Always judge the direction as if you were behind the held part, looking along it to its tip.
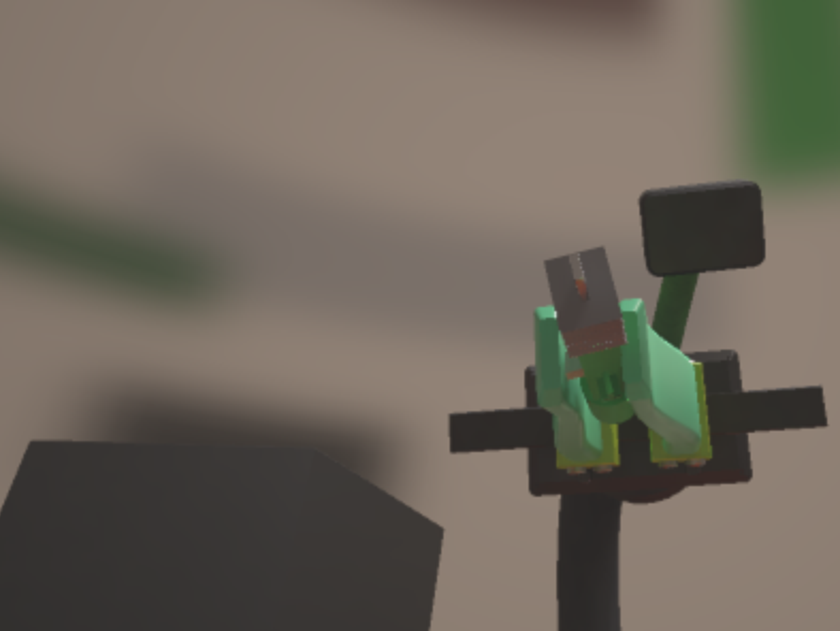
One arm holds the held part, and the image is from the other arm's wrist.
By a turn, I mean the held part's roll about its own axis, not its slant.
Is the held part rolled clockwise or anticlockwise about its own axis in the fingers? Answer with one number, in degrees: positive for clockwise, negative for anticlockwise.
10

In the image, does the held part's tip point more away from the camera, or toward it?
toward
